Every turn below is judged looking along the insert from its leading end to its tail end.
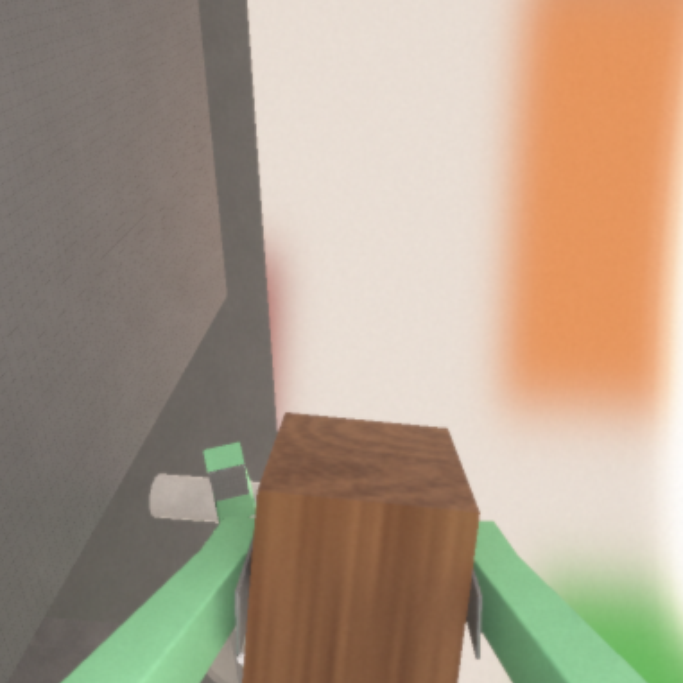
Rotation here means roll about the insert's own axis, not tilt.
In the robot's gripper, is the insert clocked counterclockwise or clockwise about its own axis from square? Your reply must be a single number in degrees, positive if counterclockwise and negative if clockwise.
5
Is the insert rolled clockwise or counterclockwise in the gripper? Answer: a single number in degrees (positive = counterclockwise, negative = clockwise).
5
